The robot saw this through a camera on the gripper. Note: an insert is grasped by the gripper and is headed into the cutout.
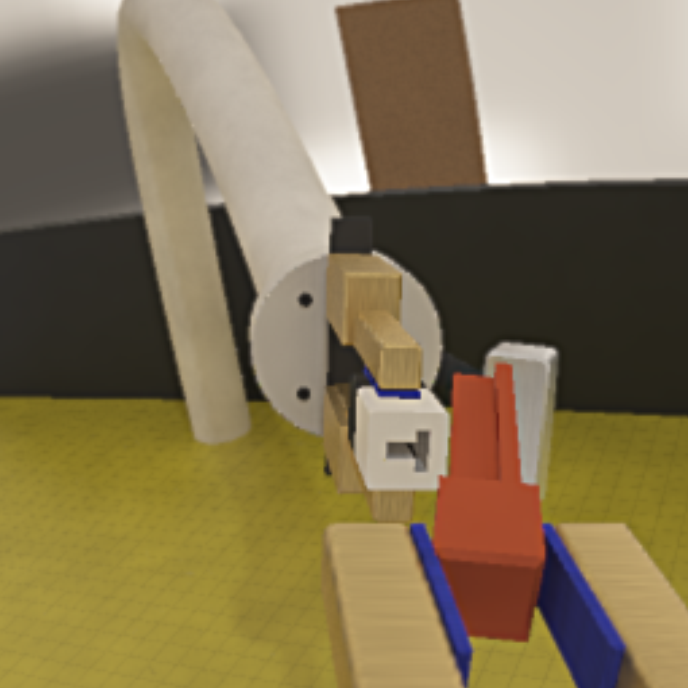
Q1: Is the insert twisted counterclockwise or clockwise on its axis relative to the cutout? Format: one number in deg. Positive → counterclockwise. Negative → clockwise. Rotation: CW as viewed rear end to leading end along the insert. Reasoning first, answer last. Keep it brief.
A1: Across its leading end, its midline runs from (453, 383) to (508, 388)
Matched to the cutout, that would run from (453, 383) to (508, 388)
So it's rolled about 0°
Answer: 0
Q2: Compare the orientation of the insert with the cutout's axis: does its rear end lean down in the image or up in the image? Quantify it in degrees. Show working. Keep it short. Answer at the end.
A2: Leading end at (480, 385)
50 mm back along its center line: (483, 552)
If it were straight, that would be at (568, 475)
The difference has a component of 84.7 px down in the image
At about 7.16 px/mm, that's 84.7 / 7.16 = 11.8 mm
Its rear end leans asin(11.8 / 50) = 14° that way, so its leading end points up in the image
Answer: 14 deg down
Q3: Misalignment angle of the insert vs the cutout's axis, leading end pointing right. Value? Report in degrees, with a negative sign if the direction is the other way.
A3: 11
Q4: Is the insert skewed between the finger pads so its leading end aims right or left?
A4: Right
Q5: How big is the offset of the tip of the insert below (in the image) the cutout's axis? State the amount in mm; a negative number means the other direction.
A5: -29.8
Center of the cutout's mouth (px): (407, 451)
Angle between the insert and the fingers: 15 deg
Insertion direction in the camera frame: [0.03, -0.34, 0.94]
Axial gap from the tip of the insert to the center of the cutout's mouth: 58.4 mm
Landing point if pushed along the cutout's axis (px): (421, 327)
